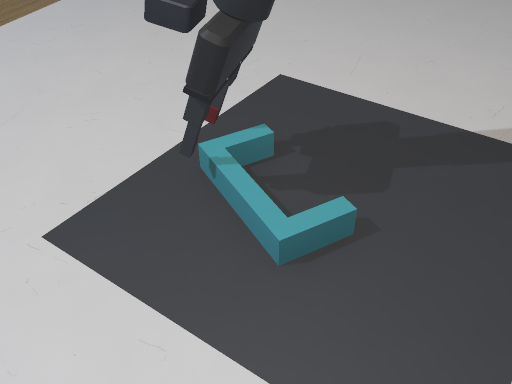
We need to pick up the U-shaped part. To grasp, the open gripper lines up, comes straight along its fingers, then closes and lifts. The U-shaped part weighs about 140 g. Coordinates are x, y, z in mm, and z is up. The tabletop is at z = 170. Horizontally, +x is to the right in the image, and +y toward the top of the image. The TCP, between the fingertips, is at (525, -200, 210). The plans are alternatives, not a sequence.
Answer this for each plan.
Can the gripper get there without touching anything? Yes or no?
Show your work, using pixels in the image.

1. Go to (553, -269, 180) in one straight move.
Path of the gripper's tip: (198, 136) to (225, 205)
Height above the table: 40 mm to 10 mm
After 25 mm, a finger hits the U-shaped part at (221, 144).
Answer: No

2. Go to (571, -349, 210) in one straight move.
Path of the gripper's tip: (198, 136) to (242, 244)
Height above the table: 40 mm to 40 mm
Nothing is in the way.
Answer: Yes
